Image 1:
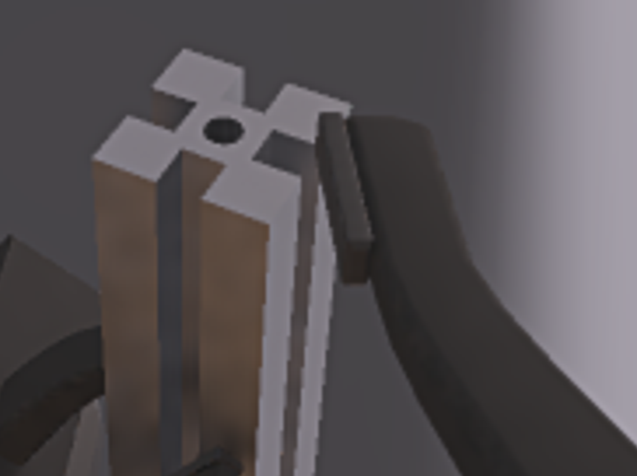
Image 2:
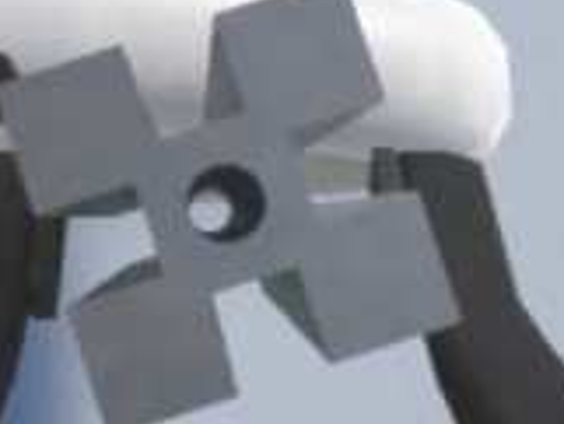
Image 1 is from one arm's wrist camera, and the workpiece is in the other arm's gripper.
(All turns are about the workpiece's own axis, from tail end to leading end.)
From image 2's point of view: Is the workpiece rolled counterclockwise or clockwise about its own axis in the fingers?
Counterclockwise
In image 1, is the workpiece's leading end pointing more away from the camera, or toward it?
Toward
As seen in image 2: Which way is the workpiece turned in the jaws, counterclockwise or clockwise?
Counterclockwise
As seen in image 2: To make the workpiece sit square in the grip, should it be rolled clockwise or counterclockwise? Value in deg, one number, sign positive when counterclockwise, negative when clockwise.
-18.4
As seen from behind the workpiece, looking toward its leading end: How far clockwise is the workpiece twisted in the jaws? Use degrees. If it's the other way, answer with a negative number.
-18.4
